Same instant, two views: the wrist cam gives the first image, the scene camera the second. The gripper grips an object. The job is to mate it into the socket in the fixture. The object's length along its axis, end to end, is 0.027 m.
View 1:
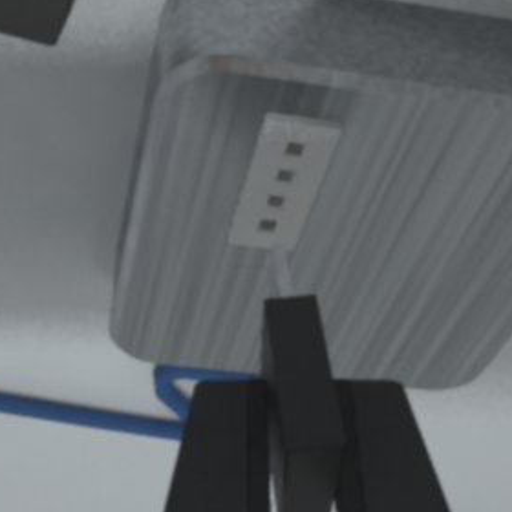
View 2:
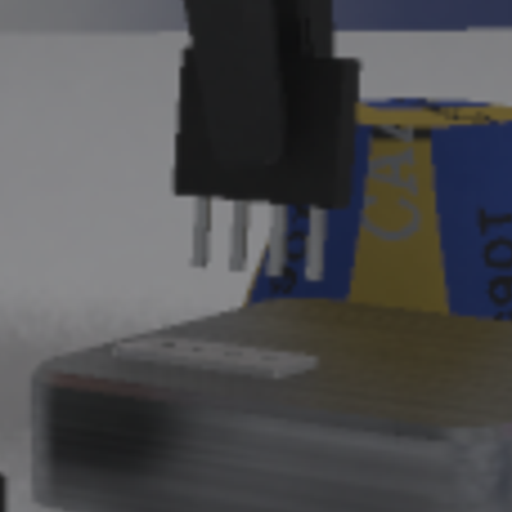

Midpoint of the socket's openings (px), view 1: (280, 190)
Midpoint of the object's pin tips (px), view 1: (275, 282)
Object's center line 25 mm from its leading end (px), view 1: (306, 469)
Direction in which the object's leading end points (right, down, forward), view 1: [-0.11, -0.75, 0.65]
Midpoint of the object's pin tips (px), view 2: (256, 273)
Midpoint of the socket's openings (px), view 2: (215, 351)
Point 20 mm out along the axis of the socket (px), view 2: (216, 194)
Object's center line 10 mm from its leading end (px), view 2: (261, 193)
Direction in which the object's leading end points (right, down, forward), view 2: [-0.07, 0.99, 0.10]
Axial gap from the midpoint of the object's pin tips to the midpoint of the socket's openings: 10.6 mm
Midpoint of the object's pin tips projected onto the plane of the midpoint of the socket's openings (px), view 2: (255, 356)
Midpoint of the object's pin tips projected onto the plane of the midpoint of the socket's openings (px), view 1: (272, 218)
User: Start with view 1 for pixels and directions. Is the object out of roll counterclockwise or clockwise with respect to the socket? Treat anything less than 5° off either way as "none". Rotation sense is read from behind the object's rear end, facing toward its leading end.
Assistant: Counterclockwise
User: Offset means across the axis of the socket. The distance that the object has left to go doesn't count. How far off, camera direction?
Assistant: 5.7 mm too far from the camera.
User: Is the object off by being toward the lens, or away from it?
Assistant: Away from the lens, 5.7 mm.
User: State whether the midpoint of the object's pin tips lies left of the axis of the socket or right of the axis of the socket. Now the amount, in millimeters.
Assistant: Left, 1.3 mm
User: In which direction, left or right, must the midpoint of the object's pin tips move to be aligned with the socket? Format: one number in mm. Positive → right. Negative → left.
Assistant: 1.3
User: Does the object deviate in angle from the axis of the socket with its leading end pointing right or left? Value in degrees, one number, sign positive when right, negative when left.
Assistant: -5.7
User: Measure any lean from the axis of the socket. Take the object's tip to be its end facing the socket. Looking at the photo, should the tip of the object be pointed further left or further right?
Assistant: It should be pointed further right.
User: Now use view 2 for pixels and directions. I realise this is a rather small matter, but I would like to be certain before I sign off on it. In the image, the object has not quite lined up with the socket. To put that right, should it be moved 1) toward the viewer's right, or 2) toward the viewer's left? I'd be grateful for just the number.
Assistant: 2
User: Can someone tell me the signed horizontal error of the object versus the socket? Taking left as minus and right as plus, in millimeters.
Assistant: +5.0 mm
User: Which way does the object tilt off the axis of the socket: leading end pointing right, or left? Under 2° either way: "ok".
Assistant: Left
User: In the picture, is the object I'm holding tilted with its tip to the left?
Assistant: Yes
